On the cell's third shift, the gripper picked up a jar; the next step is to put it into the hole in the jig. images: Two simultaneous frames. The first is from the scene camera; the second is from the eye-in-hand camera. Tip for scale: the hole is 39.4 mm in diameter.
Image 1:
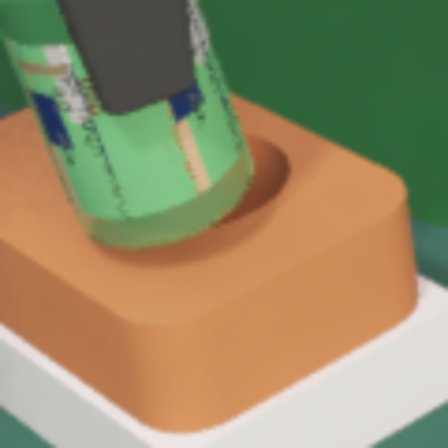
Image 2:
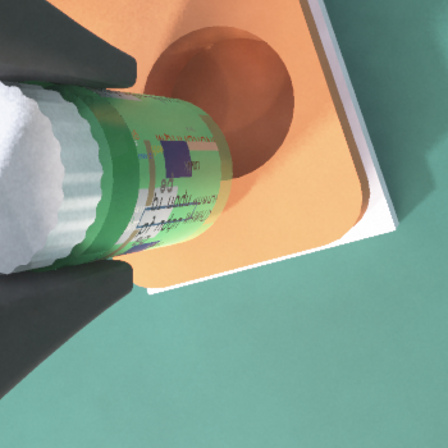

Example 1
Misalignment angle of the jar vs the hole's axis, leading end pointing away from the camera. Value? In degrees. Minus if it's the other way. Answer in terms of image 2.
-9
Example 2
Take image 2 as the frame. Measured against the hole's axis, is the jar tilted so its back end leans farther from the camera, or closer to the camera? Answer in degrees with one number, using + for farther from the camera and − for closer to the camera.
9
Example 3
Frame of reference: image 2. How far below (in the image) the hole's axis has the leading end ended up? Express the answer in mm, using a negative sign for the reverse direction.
17.7
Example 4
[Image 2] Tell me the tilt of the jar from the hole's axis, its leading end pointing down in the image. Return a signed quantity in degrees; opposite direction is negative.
0
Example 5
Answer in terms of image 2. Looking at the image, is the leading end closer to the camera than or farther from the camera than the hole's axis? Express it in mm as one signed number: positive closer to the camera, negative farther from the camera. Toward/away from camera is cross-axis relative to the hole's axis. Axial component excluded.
-9.1
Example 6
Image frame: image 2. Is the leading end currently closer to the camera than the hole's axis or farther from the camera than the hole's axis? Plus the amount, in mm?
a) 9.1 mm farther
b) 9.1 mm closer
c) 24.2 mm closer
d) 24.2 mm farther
a
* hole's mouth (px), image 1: [194, 179]
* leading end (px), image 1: [167, 198]
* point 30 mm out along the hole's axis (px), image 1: [171, 49]
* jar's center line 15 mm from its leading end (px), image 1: [143, 135]
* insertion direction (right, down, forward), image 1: [0.18, 0.88, 0.45]
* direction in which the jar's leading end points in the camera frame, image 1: [0.32, 0.82, 0.47]
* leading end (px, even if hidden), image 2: [167, 170]
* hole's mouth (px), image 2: [215, 103]
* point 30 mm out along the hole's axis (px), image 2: [181, 95]
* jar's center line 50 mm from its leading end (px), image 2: [53, 175]
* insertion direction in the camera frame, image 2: [0.40, 0.01, 0.92]
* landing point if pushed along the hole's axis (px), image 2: [176, 169]
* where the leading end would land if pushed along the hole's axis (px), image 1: [173, 232]
